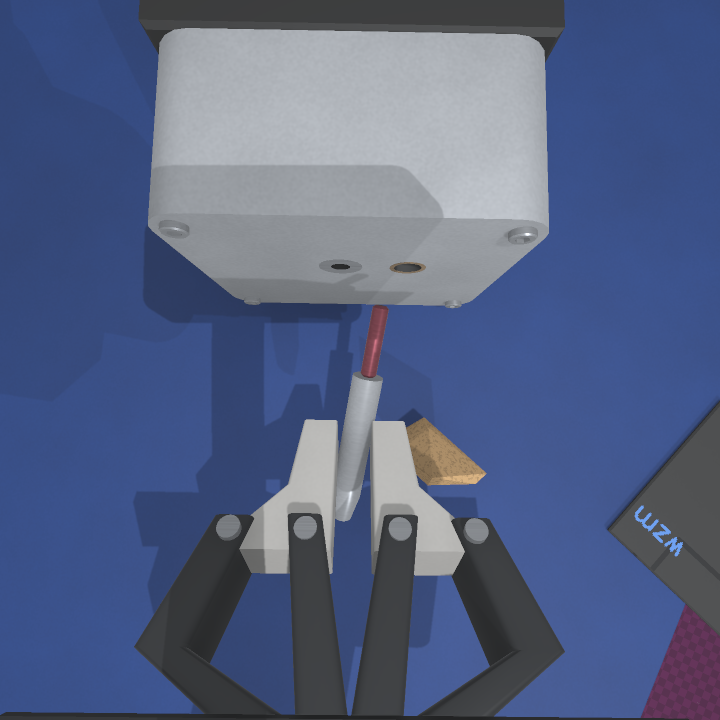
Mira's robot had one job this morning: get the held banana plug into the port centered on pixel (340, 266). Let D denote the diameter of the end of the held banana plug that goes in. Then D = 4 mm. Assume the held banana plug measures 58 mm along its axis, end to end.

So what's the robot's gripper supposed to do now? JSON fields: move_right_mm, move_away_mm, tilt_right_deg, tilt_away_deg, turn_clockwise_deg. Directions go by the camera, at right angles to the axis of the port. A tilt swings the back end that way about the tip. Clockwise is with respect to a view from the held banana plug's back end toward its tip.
{"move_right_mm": -10.0, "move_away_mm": -0.3, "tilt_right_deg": 9, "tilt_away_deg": -19, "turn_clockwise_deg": 0}
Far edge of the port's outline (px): (340, 269)
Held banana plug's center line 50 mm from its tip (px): (346, 489)
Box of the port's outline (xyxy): [330, 263, 350, 269]
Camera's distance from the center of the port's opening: 10.3 cm
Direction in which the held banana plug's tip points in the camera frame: [0.17, -0.96, -0.23]
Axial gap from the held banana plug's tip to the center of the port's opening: 9 mm
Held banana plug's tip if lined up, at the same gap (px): (339, 304)
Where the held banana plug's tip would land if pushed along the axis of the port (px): (381, 267)
